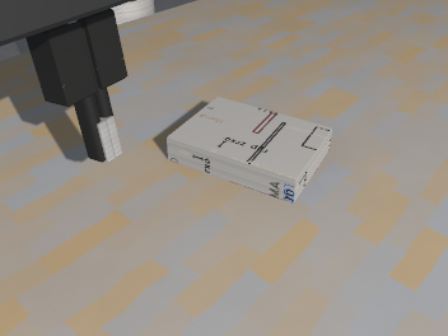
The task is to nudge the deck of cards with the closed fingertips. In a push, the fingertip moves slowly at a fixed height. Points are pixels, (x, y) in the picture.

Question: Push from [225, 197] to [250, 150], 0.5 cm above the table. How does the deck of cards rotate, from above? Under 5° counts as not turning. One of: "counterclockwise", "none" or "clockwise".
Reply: none
